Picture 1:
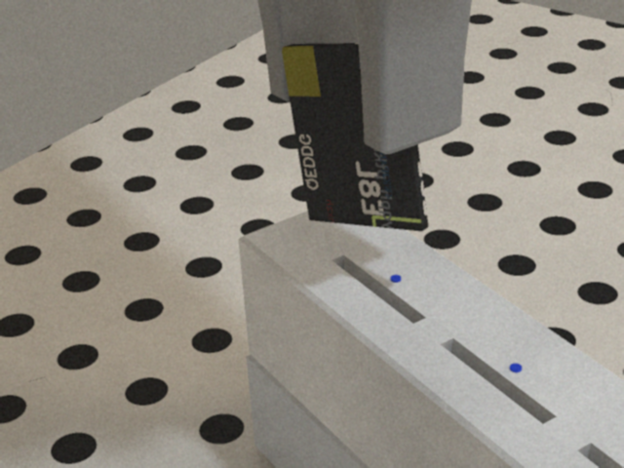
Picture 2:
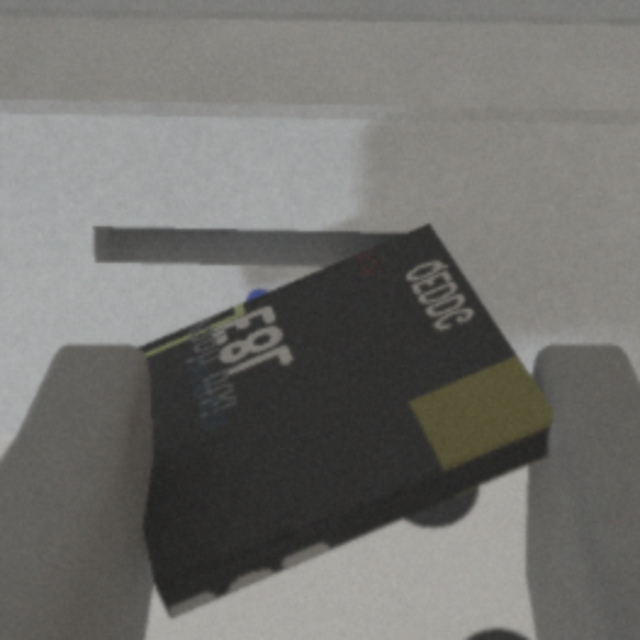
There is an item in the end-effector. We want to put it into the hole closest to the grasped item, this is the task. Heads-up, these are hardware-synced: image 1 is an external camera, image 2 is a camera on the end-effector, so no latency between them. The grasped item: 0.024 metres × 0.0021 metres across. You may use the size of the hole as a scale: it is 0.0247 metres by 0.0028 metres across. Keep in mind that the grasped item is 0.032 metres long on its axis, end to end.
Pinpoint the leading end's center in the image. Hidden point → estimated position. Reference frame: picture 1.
(367, 224)
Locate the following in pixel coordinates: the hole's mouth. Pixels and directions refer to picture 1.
(377, 287)
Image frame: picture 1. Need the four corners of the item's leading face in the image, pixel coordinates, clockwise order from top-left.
(309, 220), (316, 216), (428, 227), (422, 232)
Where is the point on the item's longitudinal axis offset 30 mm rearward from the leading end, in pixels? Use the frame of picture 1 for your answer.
(342, 56)
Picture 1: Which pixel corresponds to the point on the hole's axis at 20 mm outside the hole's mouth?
(374, 191)
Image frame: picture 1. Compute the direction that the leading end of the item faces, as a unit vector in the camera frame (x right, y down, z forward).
[0.15, 0.93, 0.32]
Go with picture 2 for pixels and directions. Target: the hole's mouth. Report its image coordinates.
(258, 247)
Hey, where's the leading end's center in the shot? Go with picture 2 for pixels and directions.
(273, 303)
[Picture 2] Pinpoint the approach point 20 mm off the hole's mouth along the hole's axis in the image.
(229, 345)
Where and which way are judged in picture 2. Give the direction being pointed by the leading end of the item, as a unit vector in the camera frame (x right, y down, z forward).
[-0.19, -0.38, 0.91]
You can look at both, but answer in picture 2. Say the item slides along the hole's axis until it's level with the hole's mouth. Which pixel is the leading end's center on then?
(288, 246)
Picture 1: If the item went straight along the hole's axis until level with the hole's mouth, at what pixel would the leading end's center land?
(368, 282)
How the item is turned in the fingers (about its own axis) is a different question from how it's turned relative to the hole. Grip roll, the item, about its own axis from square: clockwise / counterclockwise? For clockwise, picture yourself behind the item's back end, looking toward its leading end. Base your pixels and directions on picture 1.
Counterclockwise
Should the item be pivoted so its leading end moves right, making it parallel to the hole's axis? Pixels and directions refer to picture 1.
No
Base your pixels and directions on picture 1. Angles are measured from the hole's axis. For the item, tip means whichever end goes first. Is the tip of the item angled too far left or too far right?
Too far right
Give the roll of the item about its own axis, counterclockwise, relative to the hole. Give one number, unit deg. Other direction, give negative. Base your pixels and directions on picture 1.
+21
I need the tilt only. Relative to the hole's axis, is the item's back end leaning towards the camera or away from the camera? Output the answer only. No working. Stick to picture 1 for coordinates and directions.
Away
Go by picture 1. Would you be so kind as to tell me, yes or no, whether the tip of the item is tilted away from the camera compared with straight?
No
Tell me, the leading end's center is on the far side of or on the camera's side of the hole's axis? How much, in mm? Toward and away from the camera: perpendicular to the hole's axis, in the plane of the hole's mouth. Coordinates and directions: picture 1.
Far side, 1.7 mm
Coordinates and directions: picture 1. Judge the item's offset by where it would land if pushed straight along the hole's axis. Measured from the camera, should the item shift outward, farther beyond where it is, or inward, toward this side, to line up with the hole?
Inward
